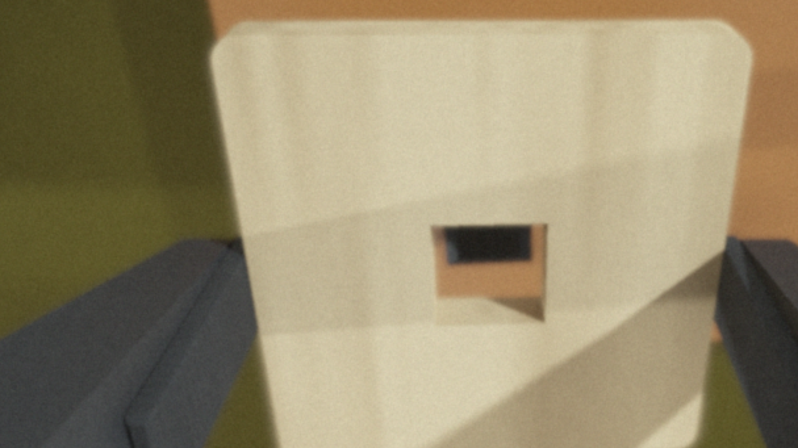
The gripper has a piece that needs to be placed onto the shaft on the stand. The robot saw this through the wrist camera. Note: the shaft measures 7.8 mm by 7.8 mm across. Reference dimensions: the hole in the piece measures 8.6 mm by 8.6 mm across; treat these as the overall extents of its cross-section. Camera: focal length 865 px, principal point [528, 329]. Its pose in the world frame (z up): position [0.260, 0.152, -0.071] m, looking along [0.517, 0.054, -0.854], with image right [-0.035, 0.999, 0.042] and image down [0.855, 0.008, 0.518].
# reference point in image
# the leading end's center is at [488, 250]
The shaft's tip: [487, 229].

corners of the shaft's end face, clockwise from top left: [453, 201], [518, 198], [520, 257], [457, 260]
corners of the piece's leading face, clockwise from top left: [222, 20], [737, 19], [683, 419], [291, 432]
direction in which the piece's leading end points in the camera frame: [-0.07, -0.53, 0.85]
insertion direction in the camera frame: [-0.04, -0.52, 0.85]
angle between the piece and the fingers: 3 degrees
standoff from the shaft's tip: 6 mm
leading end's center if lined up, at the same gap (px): [487, 261]
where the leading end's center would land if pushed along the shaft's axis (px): [488, 219]

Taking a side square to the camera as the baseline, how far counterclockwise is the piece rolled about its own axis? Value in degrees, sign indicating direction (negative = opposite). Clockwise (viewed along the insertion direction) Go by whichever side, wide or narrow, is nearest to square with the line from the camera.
-3

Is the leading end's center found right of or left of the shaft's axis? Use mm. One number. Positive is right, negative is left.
0

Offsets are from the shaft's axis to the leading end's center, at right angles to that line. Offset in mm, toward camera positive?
1 mm

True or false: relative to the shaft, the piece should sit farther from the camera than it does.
True

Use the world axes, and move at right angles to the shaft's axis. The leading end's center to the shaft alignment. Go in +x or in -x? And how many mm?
+x, 1 mm

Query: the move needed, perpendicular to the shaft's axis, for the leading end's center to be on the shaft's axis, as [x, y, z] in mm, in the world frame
[1.0, 0.0, 0.0]

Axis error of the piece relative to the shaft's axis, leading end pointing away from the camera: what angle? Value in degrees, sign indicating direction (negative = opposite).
-1

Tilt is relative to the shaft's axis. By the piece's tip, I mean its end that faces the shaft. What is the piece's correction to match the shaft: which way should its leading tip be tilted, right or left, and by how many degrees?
Right, 2 degrees

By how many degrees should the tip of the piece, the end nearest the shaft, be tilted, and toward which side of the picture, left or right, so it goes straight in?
2° to the right

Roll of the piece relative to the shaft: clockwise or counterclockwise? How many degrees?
clockwise, 2 degrees

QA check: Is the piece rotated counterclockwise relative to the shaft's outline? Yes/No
No

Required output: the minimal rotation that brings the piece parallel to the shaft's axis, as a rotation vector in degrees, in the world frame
[2, -1, 0]
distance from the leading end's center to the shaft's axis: 1 mm
